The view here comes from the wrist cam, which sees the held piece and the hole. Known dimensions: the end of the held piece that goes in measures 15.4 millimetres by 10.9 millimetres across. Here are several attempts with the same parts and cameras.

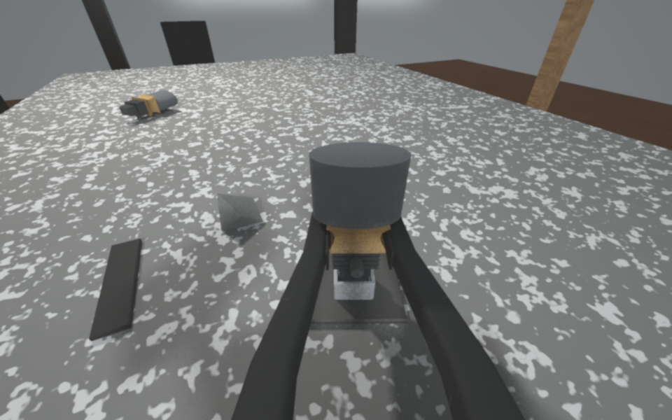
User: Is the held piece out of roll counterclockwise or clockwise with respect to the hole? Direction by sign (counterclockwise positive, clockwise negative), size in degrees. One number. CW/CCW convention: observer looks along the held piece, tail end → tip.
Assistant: 0

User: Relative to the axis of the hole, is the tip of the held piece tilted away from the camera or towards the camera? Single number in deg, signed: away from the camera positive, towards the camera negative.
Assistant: 0

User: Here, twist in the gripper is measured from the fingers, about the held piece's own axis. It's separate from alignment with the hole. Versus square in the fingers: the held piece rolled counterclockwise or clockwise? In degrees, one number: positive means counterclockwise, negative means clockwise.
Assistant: 0

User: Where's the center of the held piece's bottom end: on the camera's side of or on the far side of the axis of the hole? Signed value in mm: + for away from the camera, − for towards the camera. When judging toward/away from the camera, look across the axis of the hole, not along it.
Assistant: 0.0

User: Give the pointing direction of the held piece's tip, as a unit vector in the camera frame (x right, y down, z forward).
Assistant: [0.00, 0.80, 0.60]

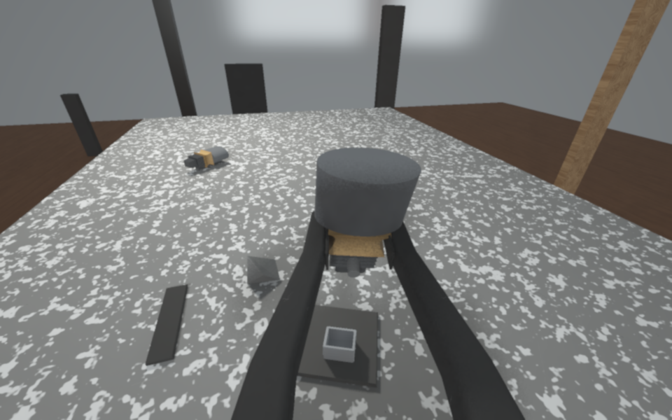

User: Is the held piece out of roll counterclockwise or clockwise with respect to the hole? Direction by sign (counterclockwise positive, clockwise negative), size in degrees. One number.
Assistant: 8

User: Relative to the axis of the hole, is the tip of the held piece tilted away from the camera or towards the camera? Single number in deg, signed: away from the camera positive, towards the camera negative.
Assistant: 14

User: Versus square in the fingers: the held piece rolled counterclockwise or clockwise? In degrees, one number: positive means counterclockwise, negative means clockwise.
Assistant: -1

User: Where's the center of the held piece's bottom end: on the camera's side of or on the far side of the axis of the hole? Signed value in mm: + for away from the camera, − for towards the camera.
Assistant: -3.4

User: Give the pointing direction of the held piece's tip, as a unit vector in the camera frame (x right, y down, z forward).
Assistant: [-0.08, 0.70, 0.71]

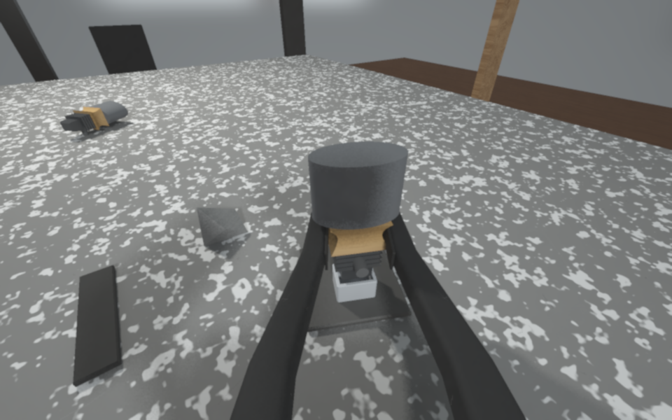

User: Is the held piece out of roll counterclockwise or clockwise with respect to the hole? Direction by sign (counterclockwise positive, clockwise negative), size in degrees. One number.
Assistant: 0

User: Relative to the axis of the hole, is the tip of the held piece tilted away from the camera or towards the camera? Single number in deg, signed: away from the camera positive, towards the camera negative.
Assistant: 0

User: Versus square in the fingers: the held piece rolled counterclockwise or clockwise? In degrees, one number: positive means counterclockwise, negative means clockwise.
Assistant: 9

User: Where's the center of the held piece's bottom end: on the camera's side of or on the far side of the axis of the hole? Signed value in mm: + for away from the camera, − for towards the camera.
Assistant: -0.4

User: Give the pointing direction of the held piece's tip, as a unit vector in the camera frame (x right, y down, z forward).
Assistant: [0.01, 0.81, 0.59]

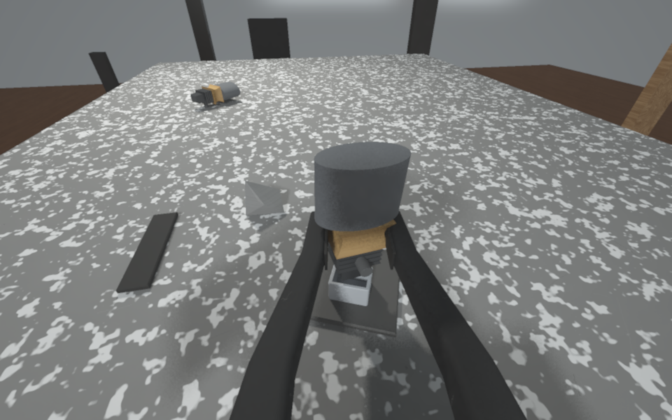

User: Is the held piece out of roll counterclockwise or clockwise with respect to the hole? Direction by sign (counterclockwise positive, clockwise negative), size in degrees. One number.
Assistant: 32

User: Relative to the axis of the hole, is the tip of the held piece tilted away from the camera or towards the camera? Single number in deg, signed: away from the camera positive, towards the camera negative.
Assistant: 0

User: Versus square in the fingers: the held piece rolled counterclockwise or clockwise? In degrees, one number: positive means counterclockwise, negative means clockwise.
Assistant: 19

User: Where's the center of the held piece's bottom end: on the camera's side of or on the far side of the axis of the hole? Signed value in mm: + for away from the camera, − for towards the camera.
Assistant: 2.1

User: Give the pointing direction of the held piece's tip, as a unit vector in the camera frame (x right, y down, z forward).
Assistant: [-0.04, 0.79, 0.61]

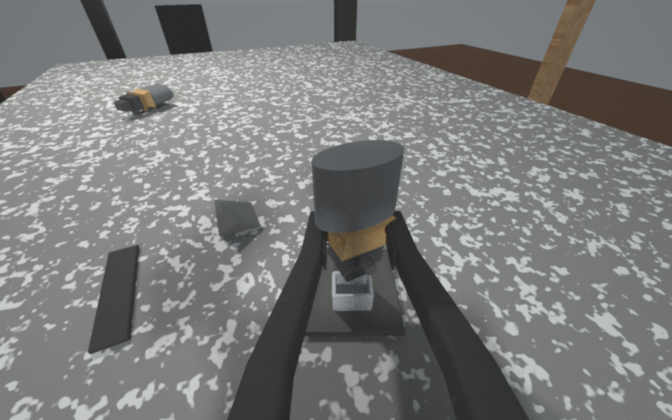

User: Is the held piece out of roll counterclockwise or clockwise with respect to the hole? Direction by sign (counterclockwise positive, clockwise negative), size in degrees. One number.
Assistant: 27

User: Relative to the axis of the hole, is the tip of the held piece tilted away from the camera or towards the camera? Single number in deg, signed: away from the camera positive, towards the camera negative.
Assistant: -2

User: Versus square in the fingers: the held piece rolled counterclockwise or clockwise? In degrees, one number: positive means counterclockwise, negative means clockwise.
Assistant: 27

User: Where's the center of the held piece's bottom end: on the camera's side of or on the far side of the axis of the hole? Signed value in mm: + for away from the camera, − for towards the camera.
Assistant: 4.3

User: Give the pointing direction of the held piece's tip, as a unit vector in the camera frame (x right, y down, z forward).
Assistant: [0.00, 0.80, 0.60]

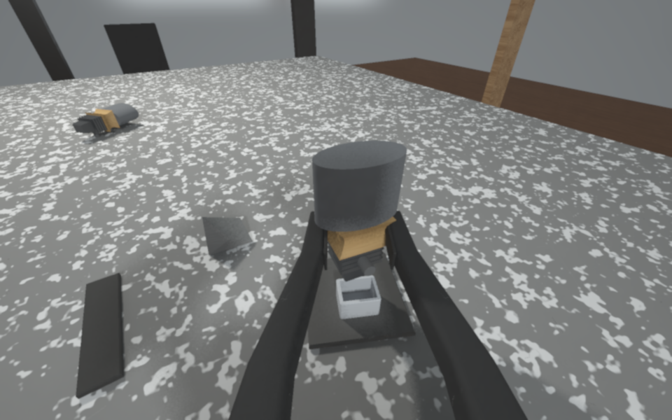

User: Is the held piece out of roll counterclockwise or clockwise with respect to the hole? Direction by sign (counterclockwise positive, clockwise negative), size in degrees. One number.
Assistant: 15

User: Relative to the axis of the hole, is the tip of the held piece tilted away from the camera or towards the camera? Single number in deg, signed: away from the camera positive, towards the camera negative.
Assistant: 0

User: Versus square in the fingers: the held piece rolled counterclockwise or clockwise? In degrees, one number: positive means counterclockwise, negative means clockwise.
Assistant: 23

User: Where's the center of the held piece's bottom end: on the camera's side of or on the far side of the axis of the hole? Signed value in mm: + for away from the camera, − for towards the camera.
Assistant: 5.9

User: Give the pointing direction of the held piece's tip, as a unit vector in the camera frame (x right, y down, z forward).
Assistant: [-0.01, 0.81, 0.59]

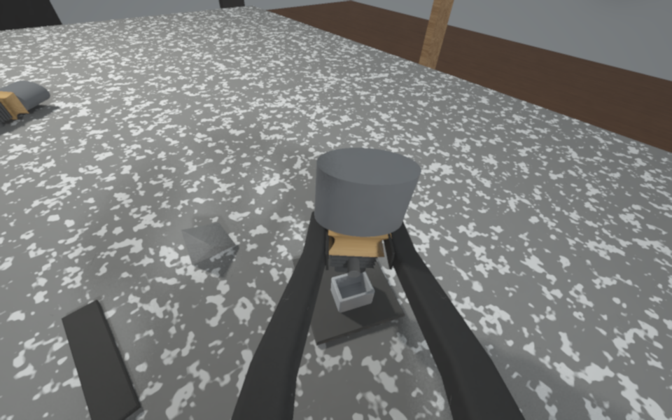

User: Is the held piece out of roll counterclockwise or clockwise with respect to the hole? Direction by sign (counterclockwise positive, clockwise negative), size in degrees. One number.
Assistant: -19

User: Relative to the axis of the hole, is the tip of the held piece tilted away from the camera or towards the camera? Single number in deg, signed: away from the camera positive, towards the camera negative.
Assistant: 1

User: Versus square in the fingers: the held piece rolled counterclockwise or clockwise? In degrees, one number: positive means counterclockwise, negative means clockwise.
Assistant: 0

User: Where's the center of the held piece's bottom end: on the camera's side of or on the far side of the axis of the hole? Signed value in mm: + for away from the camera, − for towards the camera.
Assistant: 2.3

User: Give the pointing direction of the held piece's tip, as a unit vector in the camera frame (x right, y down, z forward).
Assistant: [-0.08, 0.69, 0.72]

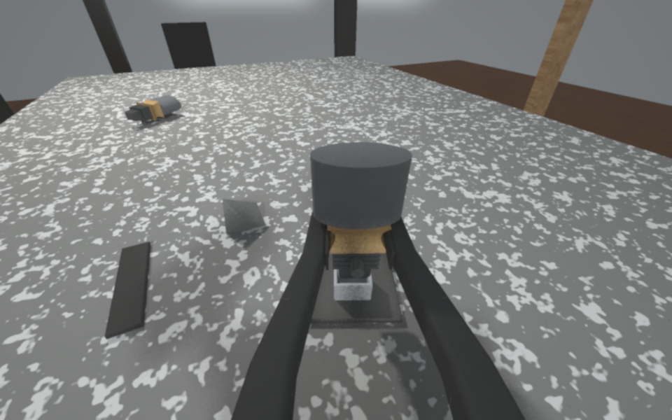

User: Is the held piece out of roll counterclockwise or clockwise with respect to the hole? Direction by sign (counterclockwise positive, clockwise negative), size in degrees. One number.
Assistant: 1

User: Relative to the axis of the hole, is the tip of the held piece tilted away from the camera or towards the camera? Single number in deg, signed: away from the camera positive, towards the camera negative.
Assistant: 0

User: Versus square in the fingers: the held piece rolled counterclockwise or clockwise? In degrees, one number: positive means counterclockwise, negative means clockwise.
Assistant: 1

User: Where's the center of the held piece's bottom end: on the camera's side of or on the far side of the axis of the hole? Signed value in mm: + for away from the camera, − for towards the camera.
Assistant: -5.3

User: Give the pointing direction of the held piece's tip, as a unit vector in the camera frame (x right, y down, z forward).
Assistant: [-0.01, 0.80, 0.60]
